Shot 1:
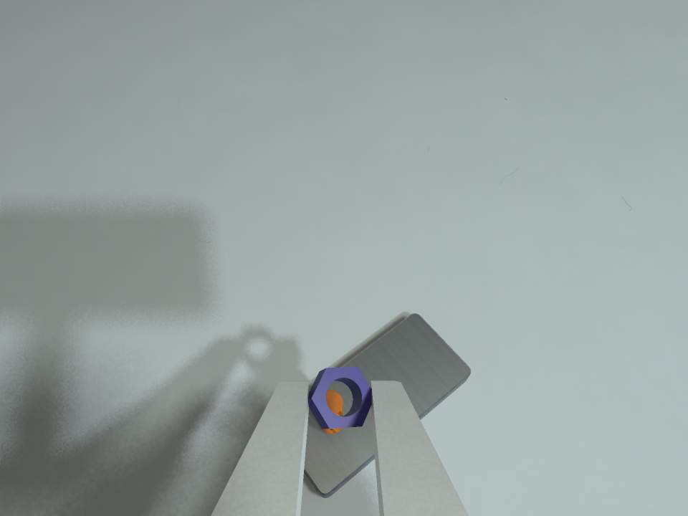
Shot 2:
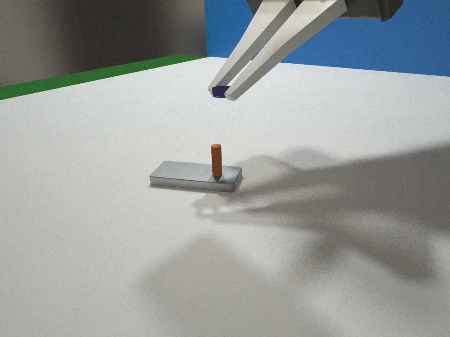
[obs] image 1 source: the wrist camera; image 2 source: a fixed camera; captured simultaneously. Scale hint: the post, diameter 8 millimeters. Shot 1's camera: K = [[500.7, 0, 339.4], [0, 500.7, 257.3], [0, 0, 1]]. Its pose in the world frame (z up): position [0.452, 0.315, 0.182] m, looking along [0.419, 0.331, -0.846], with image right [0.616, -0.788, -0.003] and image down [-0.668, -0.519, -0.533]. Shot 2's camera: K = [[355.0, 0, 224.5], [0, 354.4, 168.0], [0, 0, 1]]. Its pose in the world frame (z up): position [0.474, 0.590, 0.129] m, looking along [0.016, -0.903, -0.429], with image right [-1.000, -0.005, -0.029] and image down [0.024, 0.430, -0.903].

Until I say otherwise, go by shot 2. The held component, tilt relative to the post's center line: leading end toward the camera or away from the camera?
toward
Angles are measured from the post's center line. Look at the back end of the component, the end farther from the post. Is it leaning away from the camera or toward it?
Away
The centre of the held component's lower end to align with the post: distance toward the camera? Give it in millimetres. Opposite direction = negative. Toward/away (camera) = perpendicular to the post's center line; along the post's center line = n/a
7
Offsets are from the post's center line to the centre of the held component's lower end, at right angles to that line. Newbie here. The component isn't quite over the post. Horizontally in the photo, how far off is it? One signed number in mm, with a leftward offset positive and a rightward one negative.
-6 mm
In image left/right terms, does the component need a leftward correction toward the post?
Yes
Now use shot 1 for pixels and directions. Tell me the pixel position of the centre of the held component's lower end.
(335, 399)
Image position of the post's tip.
(329, 402)
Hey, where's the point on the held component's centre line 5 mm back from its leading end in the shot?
(341, 397)
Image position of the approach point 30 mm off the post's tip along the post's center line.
(327, 367)
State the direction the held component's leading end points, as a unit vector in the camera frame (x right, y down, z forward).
[-0.28, 0.33, 0.90]
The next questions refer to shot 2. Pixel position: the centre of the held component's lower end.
(222, 96)
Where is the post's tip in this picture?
(216, 145)
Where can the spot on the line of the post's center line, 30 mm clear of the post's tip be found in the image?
(214, 105)
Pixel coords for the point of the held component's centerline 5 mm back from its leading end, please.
(222, 89)
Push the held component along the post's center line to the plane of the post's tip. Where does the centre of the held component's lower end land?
(224, 141)
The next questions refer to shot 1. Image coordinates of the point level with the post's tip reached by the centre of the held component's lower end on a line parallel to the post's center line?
(337, 434)
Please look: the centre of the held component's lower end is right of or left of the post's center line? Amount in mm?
right, 2 mm
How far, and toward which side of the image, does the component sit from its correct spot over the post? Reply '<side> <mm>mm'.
right 2mm
